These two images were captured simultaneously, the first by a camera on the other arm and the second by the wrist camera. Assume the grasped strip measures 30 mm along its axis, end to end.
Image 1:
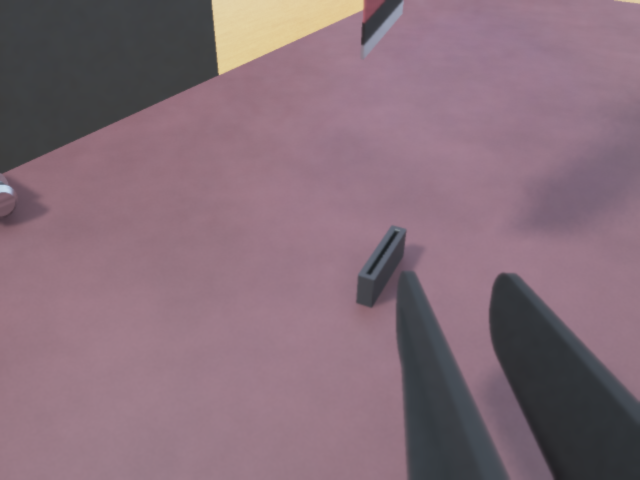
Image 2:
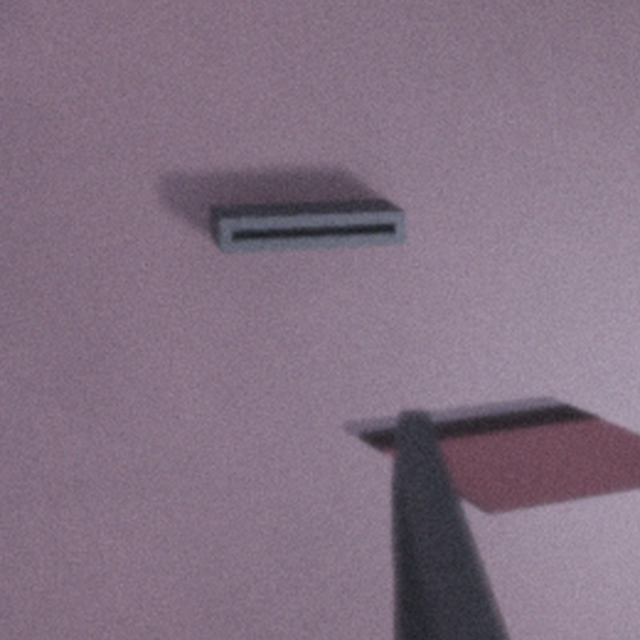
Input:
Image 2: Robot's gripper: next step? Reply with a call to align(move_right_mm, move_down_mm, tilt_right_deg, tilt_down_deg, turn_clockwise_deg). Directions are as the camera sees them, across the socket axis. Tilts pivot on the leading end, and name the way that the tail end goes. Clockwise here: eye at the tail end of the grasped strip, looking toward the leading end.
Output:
align(0.3, -6.2, -12, 5, -1)
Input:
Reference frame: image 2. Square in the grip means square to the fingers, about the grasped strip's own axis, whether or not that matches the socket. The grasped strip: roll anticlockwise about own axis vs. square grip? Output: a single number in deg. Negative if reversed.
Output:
1.9
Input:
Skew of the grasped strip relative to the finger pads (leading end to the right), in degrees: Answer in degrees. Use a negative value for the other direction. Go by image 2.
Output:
-22.5
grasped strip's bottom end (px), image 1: [382, 35]
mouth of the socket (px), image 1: [383, 250]
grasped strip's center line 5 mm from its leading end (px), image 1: [383, 17]
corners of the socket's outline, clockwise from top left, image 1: [395, 229], [399, 230], [370, 274], [366, 273]
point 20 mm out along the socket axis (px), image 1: [388, 200]
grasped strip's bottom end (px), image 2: [449, 412]
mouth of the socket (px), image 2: [314, 232]
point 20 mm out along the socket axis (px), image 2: [343, 259]
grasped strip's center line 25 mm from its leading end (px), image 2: [583, 476]
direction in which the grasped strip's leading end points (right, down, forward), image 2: [-0.39, -0.20, 0.90]
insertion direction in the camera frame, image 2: [-0.19, -0.29, 0.94]
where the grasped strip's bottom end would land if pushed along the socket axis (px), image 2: [312, 267]
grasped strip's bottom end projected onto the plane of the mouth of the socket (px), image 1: [367, 245]
